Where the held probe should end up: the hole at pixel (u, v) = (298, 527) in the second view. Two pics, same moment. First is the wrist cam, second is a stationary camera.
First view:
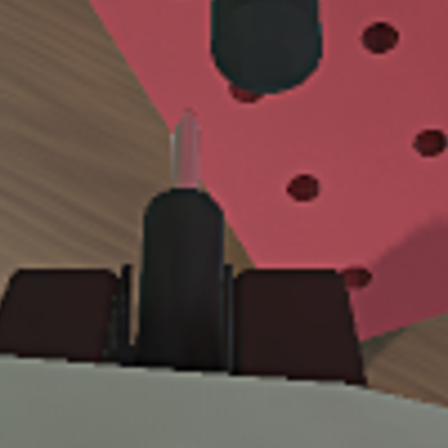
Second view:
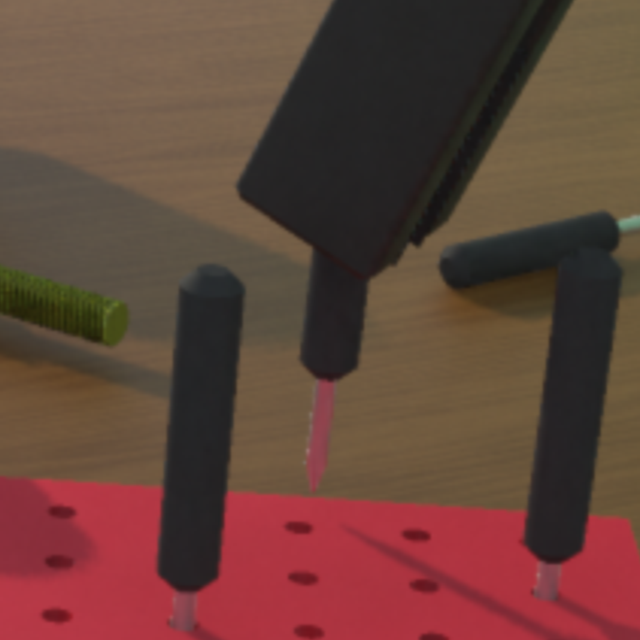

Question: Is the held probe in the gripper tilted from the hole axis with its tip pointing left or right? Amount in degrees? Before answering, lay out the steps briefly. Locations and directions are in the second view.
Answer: Tip at x=312, y=492
30 mm back along its center line: x=338, y=287
If it were straight, that would be at x=333, y=286
The difference has a component of 4.3 px right
At about 7.54 px/mm, that's 4.3 / 7.54 = 0.6 mm
Its tail end leans asin(0.6 / 30) = 1° that way, so its tip points left
Final answer: left, 1°
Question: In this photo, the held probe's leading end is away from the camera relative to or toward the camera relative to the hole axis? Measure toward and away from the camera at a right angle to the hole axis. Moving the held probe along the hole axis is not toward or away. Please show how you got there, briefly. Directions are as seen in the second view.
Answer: The second view: tip at x=312, y=492, hole at x=298, y=527
The first view: tip at x=188, y=108, hole at x=247, y=88
Let g be the gap along the axis, d the offset away from the second view's camera, and s the offset to the right in the second view
s ≈ 1.4 mm
In the second view it looks 4.9 mm out along the axis: 0.91 g + 0.41 d = 4.9
In the first view it looks -6.6 mm across the axis (right is positive): -0.94 d - 0.33 s = -6.6
Solving: g = 2.4 mm, d = 6.5 mm
Final answer: away
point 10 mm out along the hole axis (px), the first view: x=248, y=142
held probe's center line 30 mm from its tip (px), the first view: x=181, y=290
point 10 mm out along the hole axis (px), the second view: x=305, y=459
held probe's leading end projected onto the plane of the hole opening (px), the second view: x=311, y=509
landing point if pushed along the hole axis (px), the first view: x=188, y=95
